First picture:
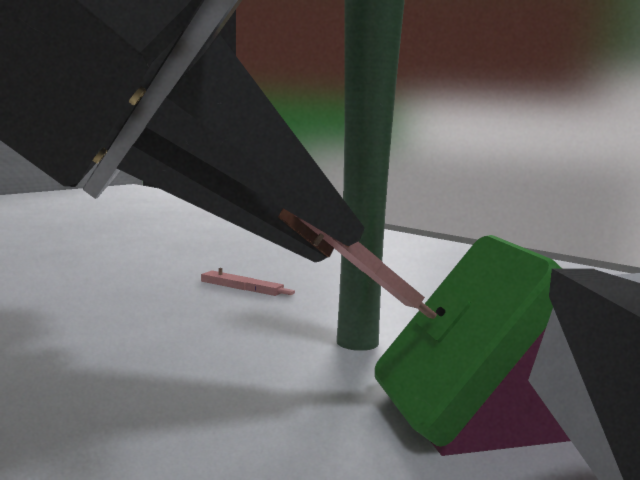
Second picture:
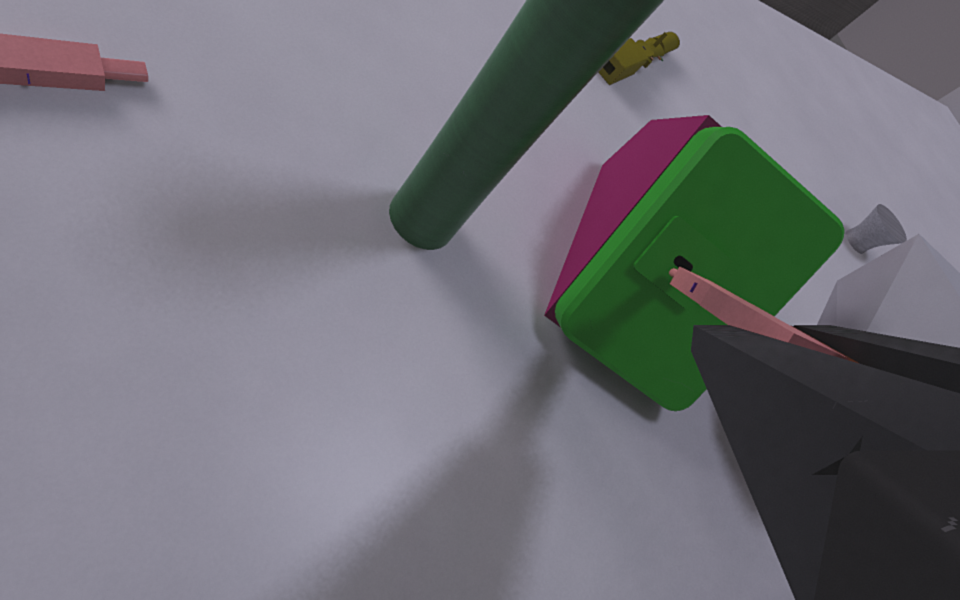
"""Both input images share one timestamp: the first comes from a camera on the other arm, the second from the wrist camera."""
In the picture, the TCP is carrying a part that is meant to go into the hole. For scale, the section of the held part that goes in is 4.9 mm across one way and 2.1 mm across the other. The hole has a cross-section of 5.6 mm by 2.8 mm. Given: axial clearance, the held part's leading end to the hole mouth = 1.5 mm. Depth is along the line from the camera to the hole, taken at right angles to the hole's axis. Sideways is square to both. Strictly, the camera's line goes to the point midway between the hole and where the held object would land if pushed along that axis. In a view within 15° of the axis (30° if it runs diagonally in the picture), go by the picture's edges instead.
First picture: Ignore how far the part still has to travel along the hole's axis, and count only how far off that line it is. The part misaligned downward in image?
Yes
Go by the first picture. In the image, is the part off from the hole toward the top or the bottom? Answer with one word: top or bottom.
bottom
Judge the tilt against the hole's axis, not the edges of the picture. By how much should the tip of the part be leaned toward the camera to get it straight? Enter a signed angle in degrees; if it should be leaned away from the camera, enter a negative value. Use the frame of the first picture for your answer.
-2°
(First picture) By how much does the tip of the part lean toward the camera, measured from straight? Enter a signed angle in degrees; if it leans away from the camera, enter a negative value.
2°
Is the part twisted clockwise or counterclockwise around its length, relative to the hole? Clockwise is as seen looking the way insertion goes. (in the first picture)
Counterclockwise
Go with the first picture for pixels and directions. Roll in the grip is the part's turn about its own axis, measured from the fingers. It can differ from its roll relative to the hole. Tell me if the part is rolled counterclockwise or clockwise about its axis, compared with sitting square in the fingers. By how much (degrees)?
24° clockwise
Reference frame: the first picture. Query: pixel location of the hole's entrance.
[440, 311]
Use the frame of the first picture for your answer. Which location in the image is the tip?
[432, 315]
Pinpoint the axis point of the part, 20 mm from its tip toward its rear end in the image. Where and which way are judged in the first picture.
[389, 280]
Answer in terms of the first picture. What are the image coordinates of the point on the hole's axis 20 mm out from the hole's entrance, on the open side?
[399, 277]
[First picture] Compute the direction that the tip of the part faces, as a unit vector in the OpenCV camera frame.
[0.75, 0.60, 0.28]
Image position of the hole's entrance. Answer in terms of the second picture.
[683, 264]
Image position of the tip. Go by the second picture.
[678, 274]
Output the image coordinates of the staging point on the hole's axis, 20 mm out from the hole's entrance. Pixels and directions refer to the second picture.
[719, 285]
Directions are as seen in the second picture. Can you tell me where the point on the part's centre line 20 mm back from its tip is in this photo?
[710, 295]
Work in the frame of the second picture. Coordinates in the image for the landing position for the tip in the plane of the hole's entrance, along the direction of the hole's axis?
[675, 273]
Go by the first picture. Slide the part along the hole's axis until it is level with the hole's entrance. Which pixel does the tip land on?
[435, 318]
